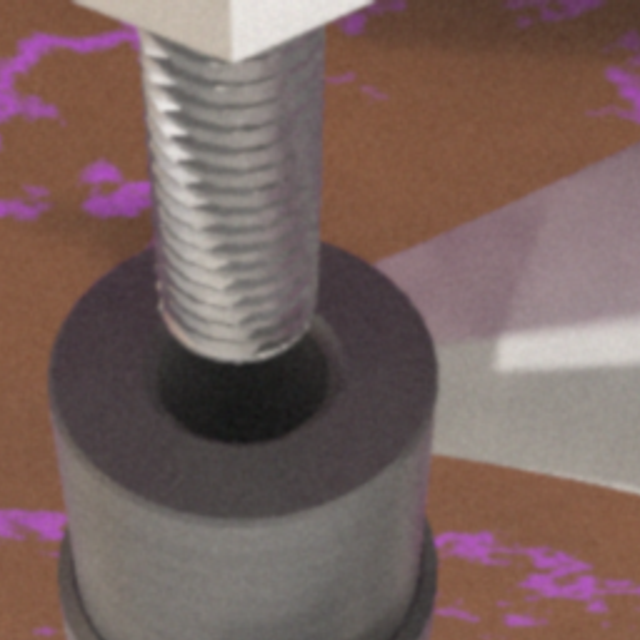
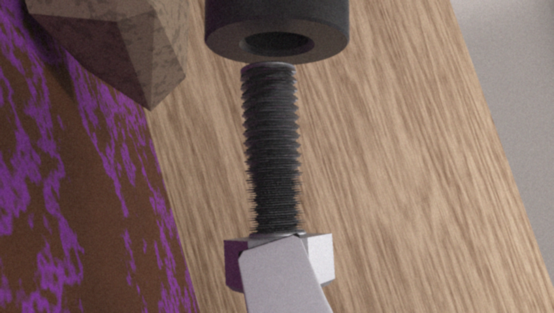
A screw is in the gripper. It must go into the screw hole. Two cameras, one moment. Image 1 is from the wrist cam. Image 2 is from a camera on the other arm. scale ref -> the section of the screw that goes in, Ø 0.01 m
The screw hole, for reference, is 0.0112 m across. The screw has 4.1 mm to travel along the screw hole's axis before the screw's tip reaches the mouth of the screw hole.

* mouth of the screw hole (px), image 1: (242, 365)
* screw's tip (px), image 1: (238, 302)
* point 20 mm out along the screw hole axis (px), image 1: (236, 127)
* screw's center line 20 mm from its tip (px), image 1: (232, 63)
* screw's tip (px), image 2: (267, 68)
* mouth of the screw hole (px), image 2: (277, 45)
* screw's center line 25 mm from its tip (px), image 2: (276, 214)
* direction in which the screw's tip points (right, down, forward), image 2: [-0.06, -0.99, 0.11]
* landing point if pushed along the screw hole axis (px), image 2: (267, 45)
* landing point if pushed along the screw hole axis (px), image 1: (239, 346)
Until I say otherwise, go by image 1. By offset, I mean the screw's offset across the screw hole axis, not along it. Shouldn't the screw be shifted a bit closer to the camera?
Yes
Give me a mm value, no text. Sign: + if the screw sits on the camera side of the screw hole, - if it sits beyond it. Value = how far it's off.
-2
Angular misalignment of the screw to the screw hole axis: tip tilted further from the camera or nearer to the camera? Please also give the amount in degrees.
further, 3°
